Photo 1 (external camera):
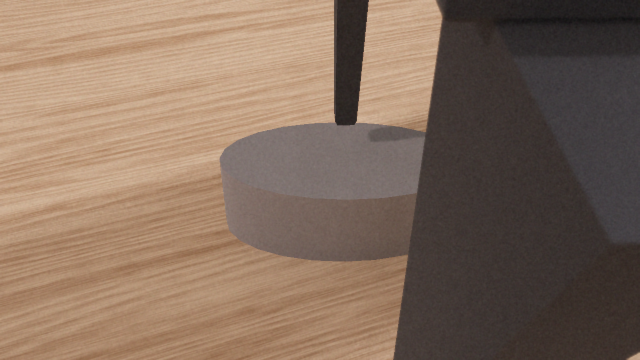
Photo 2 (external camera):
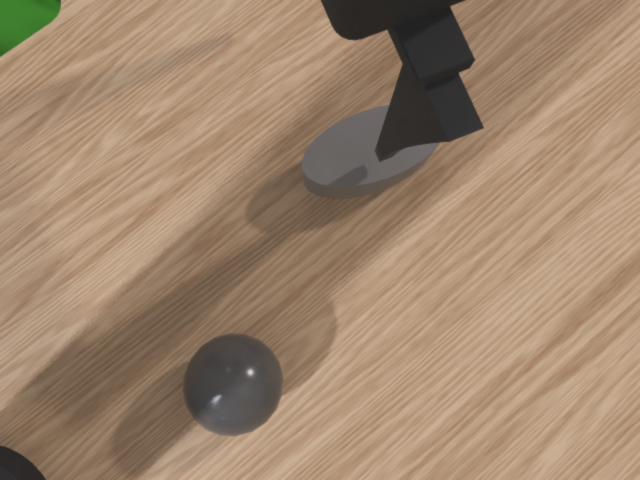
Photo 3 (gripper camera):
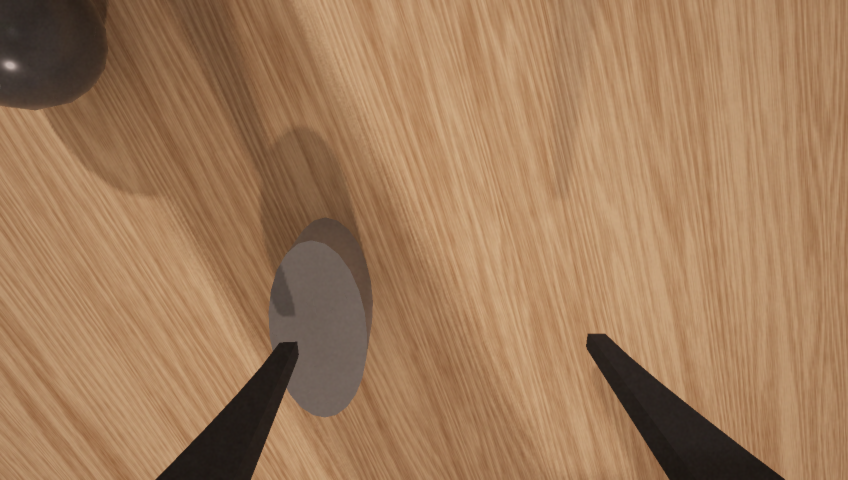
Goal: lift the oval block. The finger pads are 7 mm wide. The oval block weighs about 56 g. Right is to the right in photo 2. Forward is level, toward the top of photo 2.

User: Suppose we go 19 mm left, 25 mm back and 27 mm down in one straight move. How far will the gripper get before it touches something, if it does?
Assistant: About 13 mm
